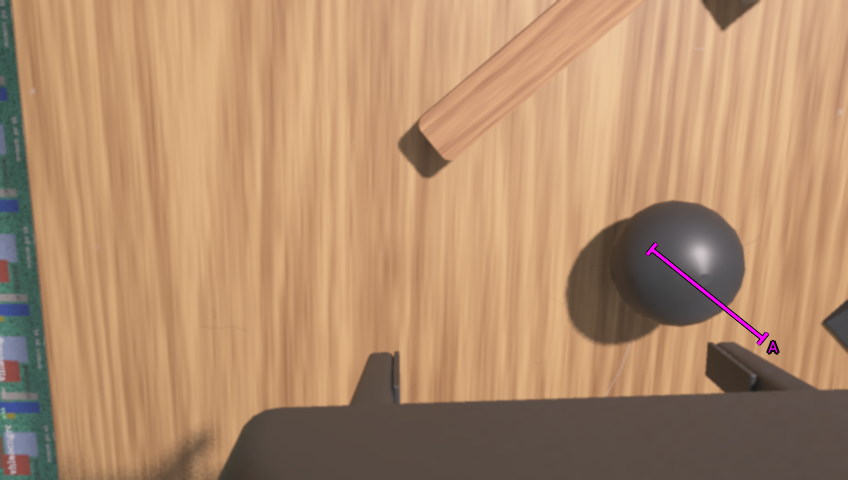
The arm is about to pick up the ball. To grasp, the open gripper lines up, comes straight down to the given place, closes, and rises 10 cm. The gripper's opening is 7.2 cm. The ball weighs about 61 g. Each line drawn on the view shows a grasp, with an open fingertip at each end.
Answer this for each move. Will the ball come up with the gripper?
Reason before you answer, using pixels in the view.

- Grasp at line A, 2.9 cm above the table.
Open fingertips: [651, 249] and [762, 338]
Way in: a finger hits the ball at [674, 259].
Answer: No.
